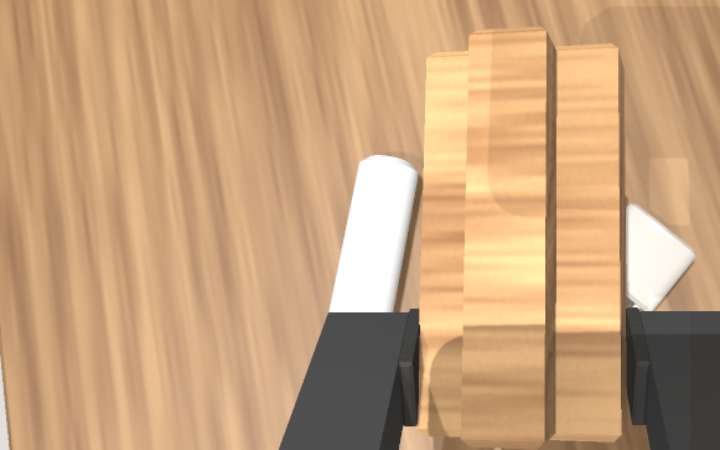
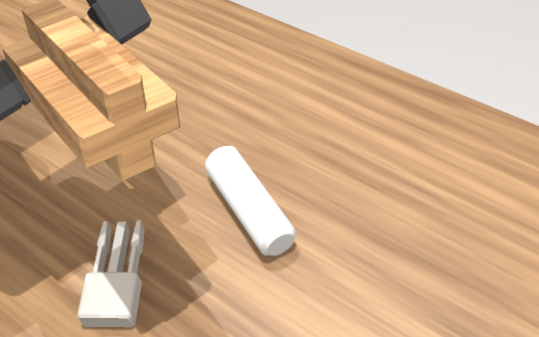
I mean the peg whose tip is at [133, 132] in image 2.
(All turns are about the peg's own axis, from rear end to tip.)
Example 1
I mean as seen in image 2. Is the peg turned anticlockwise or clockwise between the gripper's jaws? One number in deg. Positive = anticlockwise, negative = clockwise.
-11.2
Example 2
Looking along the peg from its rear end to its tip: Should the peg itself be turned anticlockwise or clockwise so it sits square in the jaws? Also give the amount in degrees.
11.2° clockwise
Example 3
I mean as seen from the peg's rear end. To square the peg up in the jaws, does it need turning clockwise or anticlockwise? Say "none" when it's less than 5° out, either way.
Clockwise
